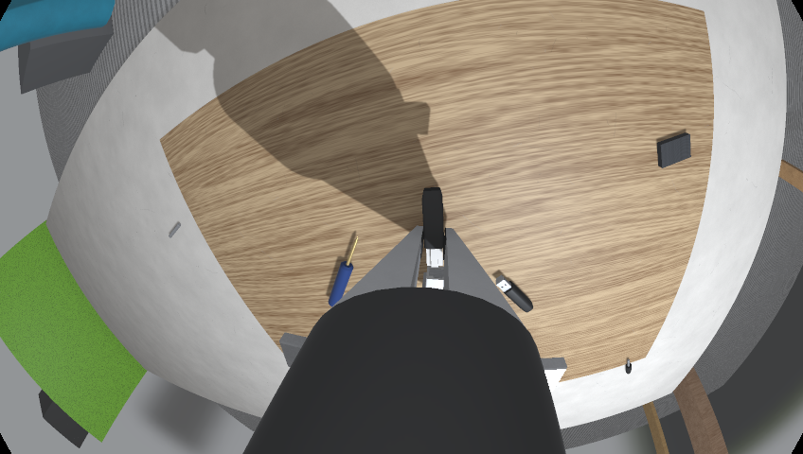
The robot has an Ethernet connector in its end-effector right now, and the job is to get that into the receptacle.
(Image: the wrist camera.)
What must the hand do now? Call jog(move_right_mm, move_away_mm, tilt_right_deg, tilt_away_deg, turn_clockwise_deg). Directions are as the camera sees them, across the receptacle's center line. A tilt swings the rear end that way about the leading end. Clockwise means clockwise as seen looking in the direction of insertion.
jog(2.8, -5.6, 6, -11, 0)
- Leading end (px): [435, 264]
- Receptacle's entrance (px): [438, 272]
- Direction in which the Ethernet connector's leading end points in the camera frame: [0.08, 0.95, 0.32]
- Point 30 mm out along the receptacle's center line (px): [441, 237]
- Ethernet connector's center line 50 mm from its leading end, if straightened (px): [440, 202]
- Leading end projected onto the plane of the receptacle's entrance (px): [434, 267]
